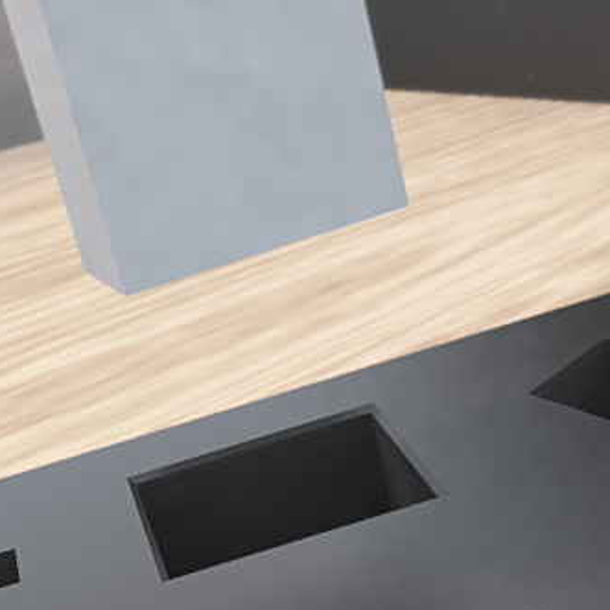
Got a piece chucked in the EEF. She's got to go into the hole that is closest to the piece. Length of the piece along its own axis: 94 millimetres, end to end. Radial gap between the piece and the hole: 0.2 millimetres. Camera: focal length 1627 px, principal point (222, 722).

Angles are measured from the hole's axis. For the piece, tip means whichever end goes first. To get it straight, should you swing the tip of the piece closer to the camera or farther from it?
farther
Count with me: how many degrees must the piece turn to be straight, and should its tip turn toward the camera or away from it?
8 degrees, away from the camera.
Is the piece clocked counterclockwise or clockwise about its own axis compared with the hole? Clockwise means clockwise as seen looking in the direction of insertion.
Counterclockwise
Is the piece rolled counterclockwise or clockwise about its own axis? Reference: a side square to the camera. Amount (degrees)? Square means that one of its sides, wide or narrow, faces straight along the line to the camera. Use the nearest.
11° counterclockwise
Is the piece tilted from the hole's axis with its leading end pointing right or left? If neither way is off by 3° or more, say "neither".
neither
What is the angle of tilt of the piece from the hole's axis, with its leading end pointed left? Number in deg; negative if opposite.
-1
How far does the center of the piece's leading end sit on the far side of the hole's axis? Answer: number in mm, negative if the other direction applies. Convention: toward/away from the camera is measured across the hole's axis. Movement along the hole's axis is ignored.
3.5
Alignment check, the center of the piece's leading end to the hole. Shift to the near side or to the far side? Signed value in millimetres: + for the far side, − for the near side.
-3.5
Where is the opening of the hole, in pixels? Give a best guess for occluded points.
(276, 485)
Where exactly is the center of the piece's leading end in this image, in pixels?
(235, 241)
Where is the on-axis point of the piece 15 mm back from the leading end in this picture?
(205, 125)
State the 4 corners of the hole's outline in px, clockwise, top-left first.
(133, 478), (369, 406), (439, 493), (168, 577)
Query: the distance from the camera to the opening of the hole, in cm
23.2 cm
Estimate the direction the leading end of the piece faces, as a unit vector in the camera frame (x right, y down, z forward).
[0.27, 0.88, 0.39]
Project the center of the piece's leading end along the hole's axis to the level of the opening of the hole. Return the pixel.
(292, 471)
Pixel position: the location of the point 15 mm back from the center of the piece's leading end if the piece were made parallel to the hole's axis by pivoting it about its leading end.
(207, 126)
